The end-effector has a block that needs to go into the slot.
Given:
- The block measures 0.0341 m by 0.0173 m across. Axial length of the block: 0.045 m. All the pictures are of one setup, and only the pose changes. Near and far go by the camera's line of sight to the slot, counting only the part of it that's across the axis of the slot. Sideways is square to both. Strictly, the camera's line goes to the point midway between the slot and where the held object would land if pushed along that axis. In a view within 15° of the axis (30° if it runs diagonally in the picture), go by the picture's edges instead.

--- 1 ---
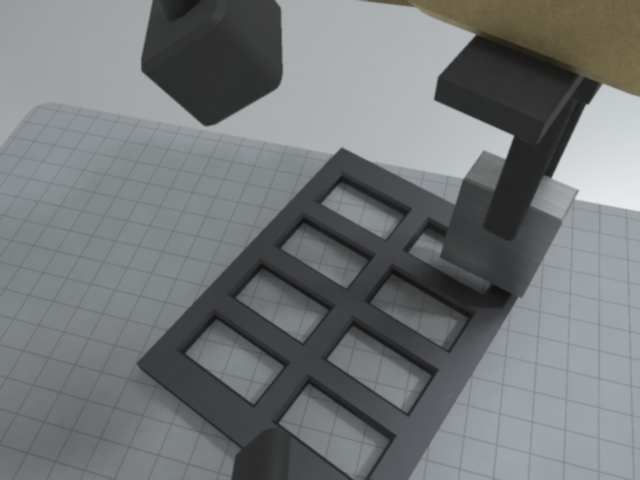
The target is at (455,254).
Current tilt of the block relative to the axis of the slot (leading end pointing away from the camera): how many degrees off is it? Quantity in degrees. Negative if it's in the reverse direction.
-5

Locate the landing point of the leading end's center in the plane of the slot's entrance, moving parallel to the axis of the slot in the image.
(484,271)

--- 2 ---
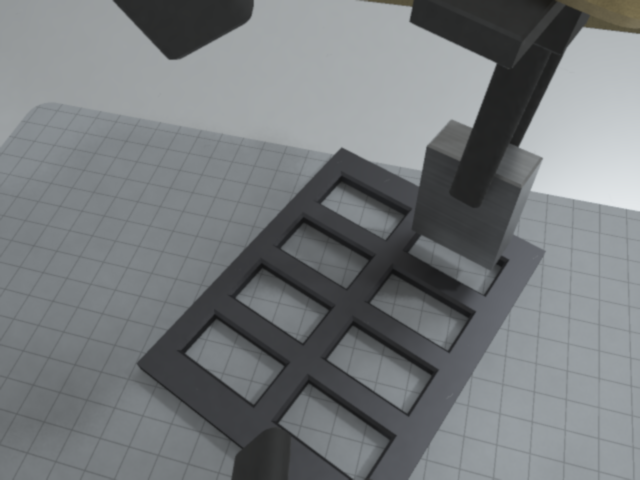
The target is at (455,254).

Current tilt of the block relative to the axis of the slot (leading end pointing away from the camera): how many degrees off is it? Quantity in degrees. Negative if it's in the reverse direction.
-5

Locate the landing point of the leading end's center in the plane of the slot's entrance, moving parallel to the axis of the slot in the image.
(454,254)

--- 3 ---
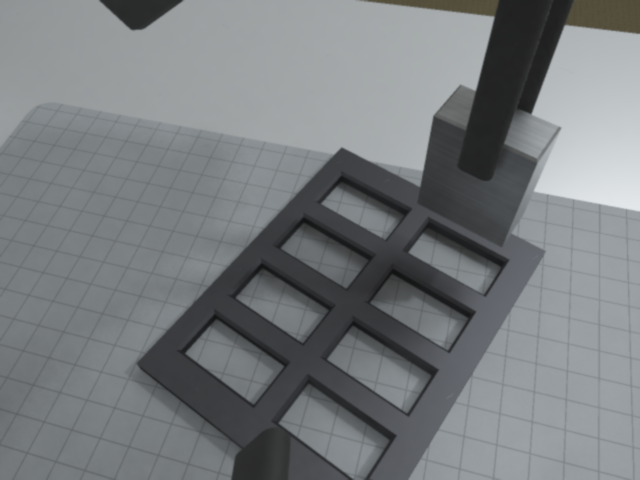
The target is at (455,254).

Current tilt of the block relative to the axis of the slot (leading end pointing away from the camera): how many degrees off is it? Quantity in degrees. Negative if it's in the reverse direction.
0

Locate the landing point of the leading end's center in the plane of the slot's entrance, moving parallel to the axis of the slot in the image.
(455,254)
